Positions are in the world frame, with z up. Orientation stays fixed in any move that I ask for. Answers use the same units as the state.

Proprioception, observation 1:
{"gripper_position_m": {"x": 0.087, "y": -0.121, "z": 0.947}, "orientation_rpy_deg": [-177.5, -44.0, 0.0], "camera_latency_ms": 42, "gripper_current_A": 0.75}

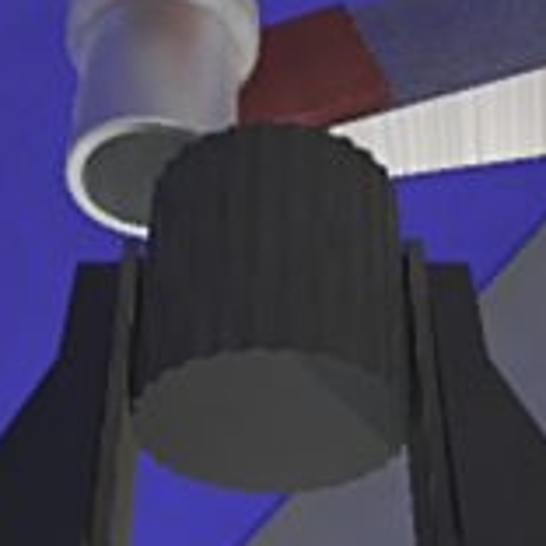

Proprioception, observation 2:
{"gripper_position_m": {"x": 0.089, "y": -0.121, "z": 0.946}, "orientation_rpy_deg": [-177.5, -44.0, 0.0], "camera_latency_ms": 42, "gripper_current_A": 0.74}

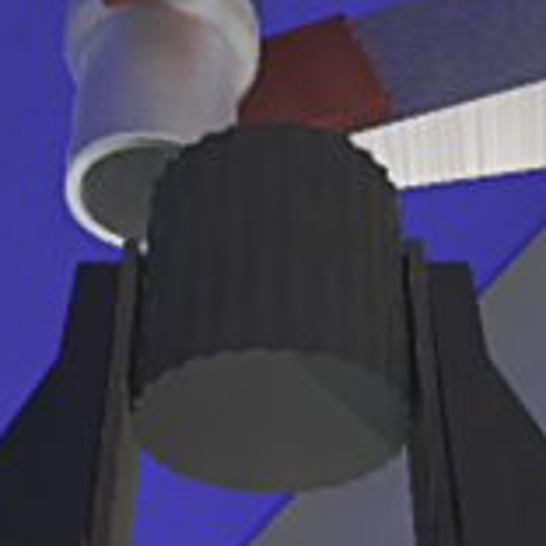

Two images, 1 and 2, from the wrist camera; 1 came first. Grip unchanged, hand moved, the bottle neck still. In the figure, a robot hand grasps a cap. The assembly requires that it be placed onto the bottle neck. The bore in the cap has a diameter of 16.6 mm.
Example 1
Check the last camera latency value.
42 ms
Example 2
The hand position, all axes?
{"x": 0.089, "y": -0.121, "z": 0.946}
